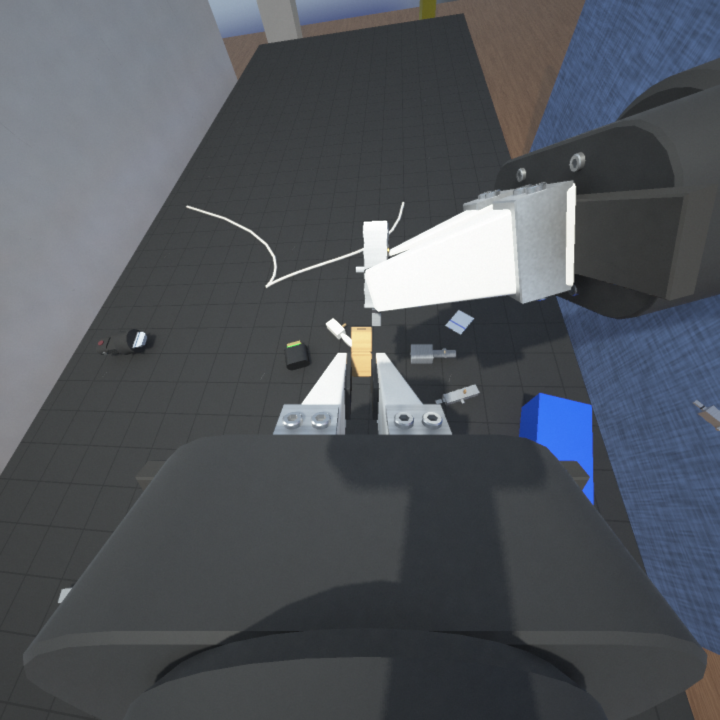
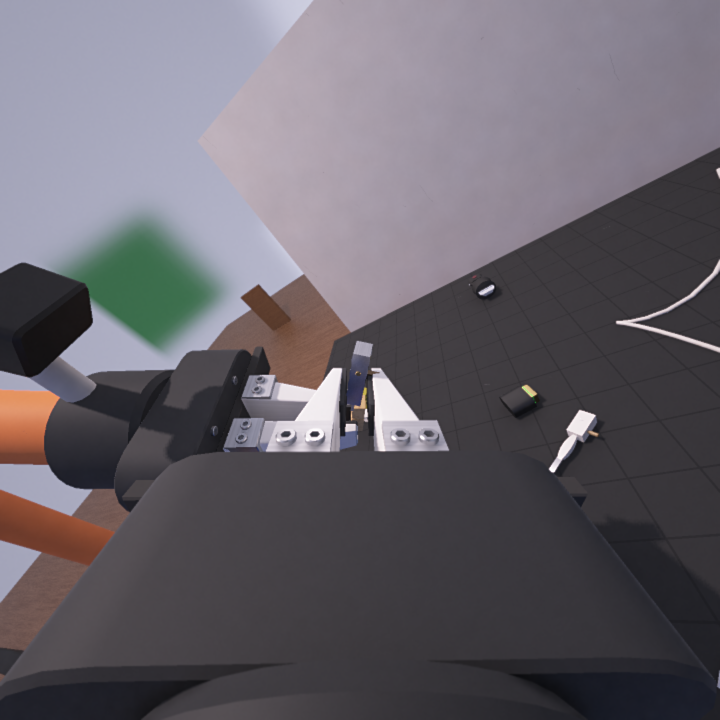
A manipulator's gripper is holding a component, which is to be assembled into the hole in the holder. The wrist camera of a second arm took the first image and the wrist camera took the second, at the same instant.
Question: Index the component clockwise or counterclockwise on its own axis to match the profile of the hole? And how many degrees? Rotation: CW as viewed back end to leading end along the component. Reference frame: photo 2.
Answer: Hard to tell from this view: probably between 19.0° clockwise and 15.0° counterclockwise. A closer look or another angle would help.

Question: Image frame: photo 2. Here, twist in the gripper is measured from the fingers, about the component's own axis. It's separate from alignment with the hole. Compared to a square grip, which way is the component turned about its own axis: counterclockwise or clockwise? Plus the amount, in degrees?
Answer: Unclear from this view: probably between 23.0° clockwise and 12.0° counterclockwise. A closer look or another angle would help.

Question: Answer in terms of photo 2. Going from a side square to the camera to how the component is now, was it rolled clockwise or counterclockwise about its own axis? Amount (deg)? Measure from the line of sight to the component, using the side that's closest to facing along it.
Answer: Hard to tell from this view: probably between 25.0° clockwise and 18.0° counterclockwise. A closer look or another angle would help.

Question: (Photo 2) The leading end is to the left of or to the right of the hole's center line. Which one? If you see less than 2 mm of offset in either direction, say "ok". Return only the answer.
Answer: Left

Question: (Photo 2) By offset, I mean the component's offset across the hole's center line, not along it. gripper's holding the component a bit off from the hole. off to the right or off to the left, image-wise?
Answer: to the left

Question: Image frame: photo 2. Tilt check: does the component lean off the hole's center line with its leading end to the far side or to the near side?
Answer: Near side

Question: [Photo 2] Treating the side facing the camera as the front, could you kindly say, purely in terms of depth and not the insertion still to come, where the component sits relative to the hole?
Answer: In front of it

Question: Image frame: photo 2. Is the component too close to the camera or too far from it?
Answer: Too close
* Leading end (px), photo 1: (376, 325)
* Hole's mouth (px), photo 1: (361, 329)
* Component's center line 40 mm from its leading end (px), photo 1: (376, 227)
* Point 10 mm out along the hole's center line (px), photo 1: (361, 307)
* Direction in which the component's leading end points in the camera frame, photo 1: [0.02, 0.93, 0.36]
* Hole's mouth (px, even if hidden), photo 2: (358, 401)
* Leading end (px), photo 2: (352, 408)
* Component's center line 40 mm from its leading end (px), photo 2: (362, 352)
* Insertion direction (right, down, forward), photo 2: [-0.07, 0.71, 0.70]
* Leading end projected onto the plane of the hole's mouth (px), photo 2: (352, 411)
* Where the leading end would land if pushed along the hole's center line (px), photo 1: (376, 331)
